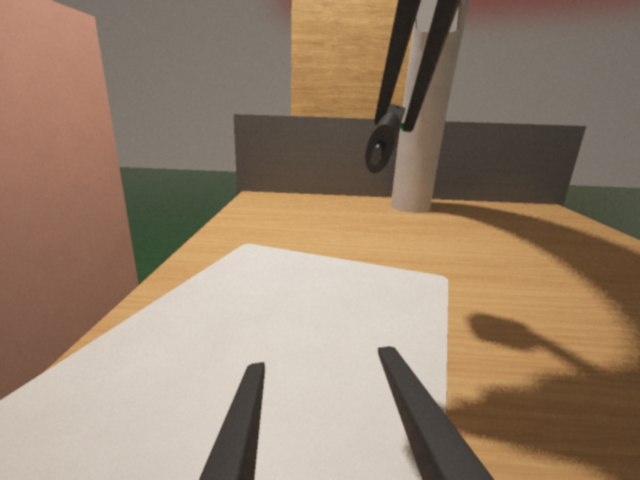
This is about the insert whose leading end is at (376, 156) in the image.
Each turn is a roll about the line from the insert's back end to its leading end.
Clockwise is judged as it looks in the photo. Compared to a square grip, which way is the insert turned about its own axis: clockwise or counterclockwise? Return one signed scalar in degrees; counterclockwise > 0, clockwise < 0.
-6

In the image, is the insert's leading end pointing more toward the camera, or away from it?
Toward

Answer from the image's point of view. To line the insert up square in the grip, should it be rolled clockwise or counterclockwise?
Counterclockwise

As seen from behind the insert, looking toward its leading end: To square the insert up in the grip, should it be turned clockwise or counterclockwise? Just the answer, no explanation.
Clockwise
